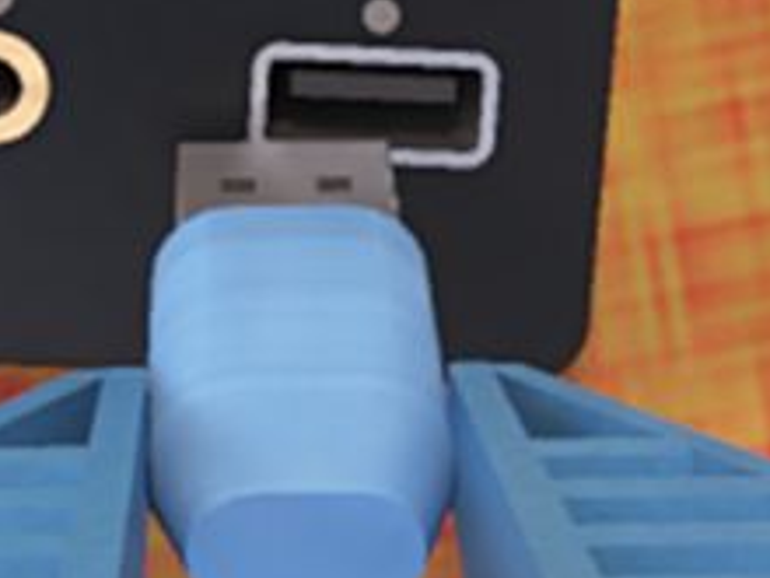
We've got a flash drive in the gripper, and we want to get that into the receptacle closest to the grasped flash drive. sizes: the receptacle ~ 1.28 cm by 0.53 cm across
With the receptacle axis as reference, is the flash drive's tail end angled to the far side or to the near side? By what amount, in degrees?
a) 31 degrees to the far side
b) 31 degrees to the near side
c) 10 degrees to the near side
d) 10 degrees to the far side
d

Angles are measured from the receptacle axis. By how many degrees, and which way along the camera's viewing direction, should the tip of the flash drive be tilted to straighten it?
10° away from the camera

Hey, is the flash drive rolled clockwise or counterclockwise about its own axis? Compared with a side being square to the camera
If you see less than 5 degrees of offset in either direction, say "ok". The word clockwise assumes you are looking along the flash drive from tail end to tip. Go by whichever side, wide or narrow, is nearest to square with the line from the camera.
ok

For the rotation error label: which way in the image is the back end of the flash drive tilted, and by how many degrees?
Left, 5°

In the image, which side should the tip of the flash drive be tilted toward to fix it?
Left

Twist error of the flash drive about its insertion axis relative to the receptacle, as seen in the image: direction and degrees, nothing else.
counterclockwise 4°

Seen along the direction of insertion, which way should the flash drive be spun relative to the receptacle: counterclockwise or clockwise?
It should be spun clockwise.

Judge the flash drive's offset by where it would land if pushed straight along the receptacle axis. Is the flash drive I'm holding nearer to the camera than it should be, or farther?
It's farther than it should be.

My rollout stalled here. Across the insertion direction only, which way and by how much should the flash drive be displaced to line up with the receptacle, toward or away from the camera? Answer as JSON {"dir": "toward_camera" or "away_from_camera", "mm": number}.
{"dir": "toward_camera", "mm": 1.6}

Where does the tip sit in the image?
(283, 175)

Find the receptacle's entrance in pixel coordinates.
(374, 105)

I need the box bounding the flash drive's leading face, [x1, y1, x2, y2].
[178, 139, 388, 212]

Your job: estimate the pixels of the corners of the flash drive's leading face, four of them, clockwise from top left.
(178, 141), (388, 139), (387, 209), (179, 212)

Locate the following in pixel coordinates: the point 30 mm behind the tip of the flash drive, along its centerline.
(300, 461)

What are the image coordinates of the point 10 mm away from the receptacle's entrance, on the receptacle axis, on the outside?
(391, 149)

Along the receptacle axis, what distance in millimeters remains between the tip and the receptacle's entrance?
Unclear when looking along the axis: probably 0 to 11 mm. A side view would settle it.

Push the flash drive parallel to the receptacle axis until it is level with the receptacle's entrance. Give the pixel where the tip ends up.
(280, 162)

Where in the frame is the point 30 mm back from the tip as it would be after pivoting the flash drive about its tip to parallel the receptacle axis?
(323, 349)
